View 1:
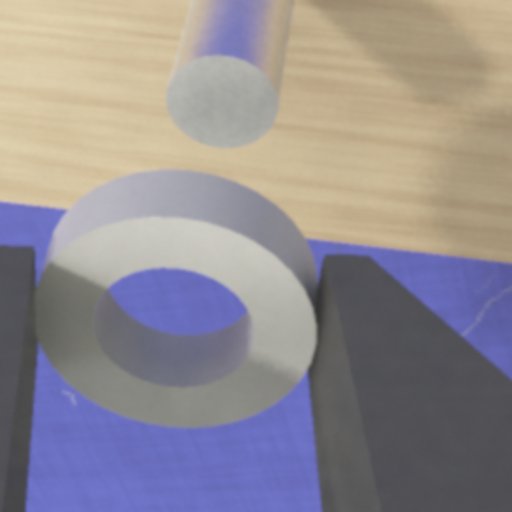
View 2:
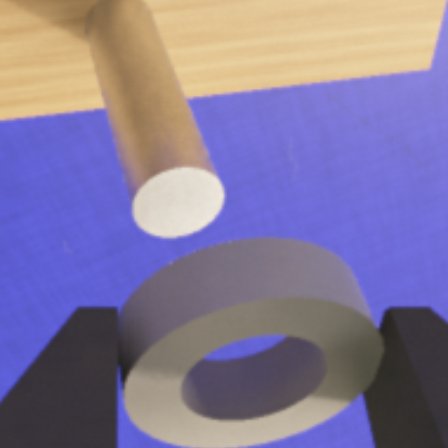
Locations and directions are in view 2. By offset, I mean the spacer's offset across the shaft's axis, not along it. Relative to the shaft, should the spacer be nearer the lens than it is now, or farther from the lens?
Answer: Farther
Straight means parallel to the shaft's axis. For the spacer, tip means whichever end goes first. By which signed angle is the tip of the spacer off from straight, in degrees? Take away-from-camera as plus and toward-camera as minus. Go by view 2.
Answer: -2.4°
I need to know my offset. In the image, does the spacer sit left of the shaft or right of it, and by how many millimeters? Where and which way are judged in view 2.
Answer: Right of it, 2.1 mm
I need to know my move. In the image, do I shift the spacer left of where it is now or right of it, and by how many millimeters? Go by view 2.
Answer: Left of it, 2.1 mm
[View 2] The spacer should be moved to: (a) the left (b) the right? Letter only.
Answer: a
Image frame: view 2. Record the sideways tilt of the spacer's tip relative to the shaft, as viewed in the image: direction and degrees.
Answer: Right, 2.9°
